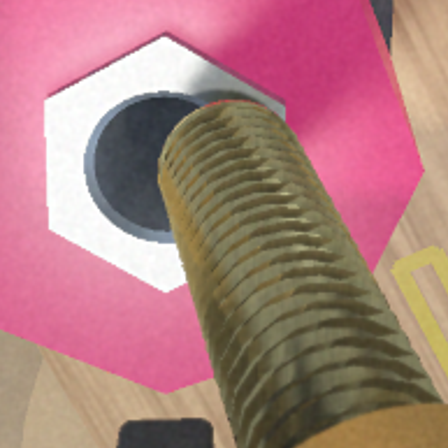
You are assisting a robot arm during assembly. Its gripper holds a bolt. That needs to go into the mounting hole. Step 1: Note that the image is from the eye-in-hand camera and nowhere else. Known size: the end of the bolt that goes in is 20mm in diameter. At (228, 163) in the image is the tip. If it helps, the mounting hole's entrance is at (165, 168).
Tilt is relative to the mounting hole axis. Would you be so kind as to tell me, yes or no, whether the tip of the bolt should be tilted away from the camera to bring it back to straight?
Yes

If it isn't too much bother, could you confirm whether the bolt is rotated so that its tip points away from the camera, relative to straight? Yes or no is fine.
No

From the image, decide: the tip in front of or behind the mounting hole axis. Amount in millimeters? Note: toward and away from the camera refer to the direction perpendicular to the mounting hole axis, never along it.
In front, 5.9 mm

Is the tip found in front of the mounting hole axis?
Yes

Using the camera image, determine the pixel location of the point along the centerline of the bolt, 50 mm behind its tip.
(319, 380)

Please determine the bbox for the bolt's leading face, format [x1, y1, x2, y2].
[163, 102, 292, 222]

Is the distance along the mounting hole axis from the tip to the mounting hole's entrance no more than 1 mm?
No

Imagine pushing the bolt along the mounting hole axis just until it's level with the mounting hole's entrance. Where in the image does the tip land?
(230, 141)
